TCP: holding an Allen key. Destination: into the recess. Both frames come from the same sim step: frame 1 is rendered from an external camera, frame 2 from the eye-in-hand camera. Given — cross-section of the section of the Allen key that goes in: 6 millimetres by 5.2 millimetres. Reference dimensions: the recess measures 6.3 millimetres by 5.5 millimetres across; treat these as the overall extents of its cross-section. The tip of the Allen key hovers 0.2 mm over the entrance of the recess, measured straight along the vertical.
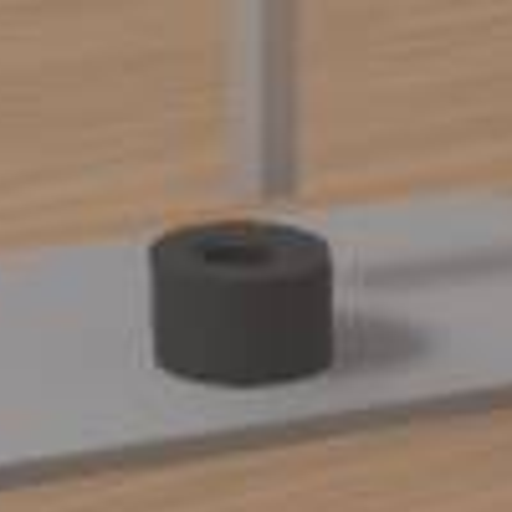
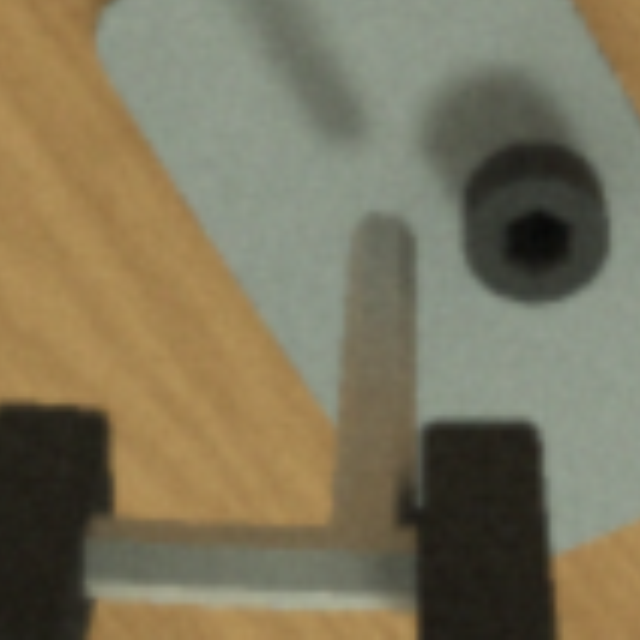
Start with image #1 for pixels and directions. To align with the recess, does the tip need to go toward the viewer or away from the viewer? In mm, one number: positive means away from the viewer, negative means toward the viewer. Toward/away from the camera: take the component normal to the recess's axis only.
-14
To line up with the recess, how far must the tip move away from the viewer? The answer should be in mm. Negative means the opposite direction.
-14
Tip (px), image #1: [264, 188]
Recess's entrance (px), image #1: [240, 249]
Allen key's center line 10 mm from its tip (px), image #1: [264, 58]
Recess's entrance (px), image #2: [536, 242]
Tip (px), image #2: [383, 236]
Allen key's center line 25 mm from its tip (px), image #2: [378, 370]
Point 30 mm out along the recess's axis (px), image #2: [550, 414]
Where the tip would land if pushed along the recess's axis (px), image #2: [383, 235]
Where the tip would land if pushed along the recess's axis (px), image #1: [265, 191]
